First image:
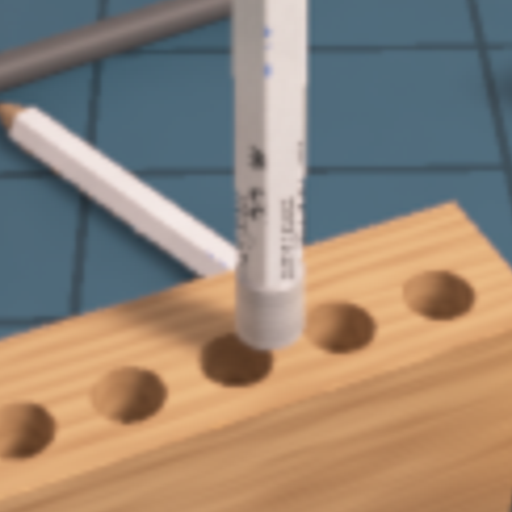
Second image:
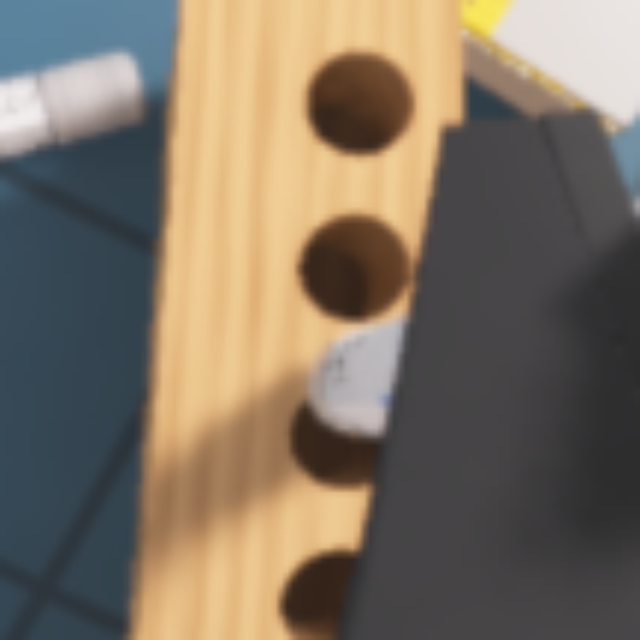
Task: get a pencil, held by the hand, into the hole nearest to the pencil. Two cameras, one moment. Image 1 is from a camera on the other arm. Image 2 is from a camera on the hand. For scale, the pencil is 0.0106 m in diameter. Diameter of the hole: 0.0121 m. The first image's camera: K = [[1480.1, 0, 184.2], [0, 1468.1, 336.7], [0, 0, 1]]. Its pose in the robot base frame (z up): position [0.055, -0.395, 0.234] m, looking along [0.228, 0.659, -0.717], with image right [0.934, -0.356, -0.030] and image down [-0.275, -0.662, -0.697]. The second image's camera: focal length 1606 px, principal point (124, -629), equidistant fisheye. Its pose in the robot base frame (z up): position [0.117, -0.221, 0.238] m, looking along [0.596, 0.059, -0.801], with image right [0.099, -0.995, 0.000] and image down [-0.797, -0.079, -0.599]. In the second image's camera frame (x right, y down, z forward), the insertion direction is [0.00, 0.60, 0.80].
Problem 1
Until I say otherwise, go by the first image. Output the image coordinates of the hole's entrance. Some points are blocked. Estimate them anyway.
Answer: (236, 360)
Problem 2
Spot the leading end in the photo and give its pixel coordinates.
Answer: (269, 330)
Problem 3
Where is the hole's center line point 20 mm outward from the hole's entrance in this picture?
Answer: (235, 269)
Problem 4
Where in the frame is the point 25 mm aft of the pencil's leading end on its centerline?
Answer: (269, 209)
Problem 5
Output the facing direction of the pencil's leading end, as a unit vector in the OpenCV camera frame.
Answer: [0.04, 0.71, 0.70]
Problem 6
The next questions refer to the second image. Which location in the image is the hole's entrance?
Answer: (347, 435)
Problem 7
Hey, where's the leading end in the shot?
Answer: (359, 383)
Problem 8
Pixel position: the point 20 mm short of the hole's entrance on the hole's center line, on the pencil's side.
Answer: (376, 437)
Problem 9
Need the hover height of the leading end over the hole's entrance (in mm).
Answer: 4.7 mm
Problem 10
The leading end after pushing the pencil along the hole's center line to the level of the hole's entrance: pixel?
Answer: (353, 383)
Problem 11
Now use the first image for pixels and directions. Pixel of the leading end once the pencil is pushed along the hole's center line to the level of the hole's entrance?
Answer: (269, 351)
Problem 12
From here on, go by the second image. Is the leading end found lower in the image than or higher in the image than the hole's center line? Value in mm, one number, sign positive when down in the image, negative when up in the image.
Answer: -5.6
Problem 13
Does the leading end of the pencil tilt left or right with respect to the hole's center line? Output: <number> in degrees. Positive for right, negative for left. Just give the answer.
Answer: 1.2
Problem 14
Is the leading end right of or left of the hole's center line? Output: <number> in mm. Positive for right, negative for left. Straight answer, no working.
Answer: 0.7
